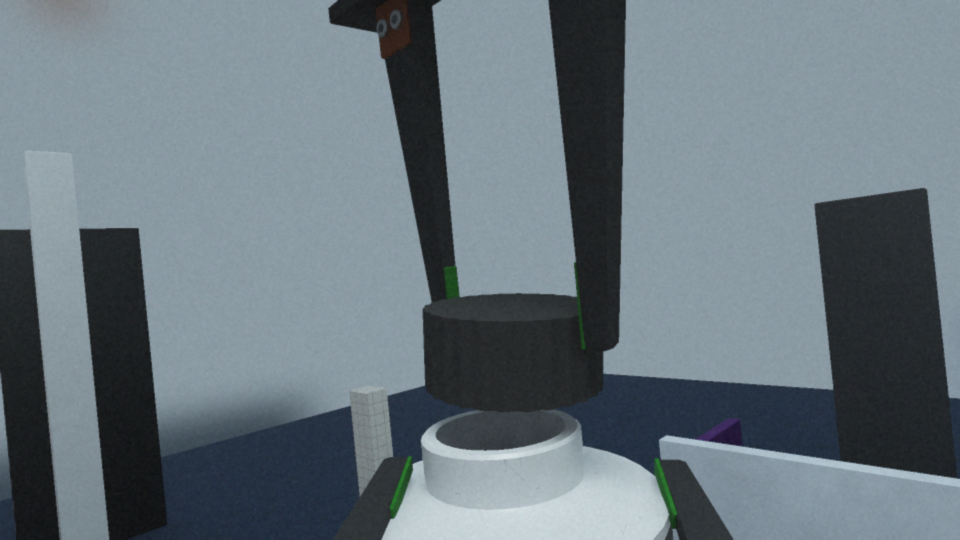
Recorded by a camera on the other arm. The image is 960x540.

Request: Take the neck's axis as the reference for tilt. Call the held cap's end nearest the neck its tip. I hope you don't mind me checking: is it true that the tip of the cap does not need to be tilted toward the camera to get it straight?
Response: No

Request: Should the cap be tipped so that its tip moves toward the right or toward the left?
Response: Its tip should move toward the right.

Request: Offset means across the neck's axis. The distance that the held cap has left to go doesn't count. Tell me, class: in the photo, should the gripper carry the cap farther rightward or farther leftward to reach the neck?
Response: It should carry it farther leftward.

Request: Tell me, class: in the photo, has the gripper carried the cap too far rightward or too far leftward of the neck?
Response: It has carried it too far rightward.

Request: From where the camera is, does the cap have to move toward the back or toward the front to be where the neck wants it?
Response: front

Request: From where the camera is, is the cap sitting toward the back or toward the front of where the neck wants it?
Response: back
